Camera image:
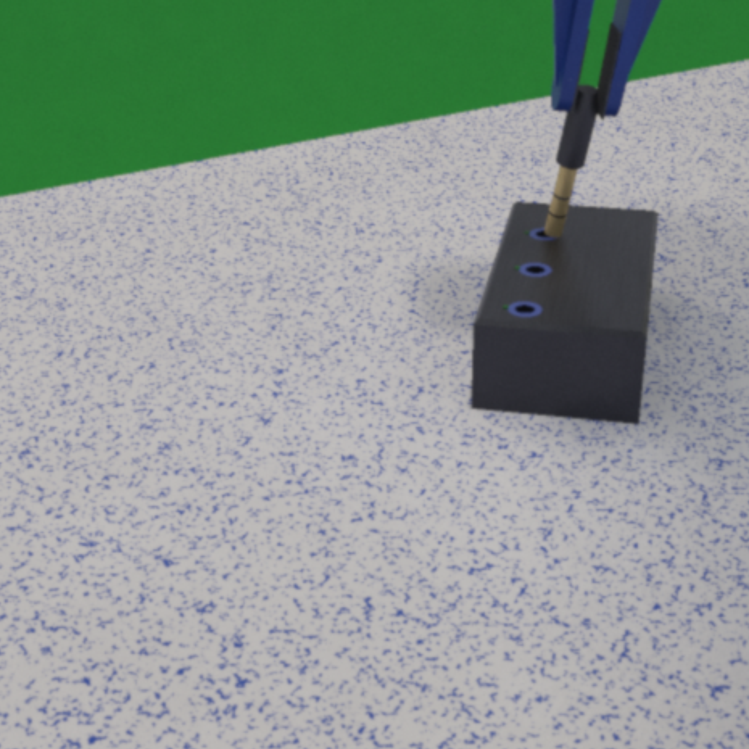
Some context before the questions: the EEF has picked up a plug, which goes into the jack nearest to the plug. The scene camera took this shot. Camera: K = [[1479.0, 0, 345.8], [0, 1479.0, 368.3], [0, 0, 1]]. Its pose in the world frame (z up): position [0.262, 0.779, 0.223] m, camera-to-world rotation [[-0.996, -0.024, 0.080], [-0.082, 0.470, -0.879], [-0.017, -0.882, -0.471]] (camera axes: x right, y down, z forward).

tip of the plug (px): (552, 234)
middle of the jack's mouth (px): (544, 234)
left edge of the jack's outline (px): (535, 233)
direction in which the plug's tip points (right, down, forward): [-0.11, 0.76, 0.64]
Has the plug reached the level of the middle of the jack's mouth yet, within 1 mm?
yes
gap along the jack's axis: 0.7 mm
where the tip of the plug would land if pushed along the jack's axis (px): (552, 236)
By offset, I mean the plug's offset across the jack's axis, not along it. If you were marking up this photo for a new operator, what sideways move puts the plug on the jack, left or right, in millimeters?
Left, 2.8 mm
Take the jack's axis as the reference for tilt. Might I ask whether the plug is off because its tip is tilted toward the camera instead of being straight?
No
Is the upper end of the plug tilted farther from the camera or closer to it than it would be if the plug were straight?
closer
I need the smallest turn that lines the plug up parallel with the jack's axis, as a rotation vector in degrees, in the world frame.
[11, 8, 0]
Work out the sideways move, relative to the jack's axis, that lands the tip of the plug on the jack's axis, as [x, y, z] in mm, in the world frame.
[2.7, -1.6, 0.0]
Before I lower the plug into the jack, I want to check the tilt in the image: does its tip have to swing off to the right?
Yes
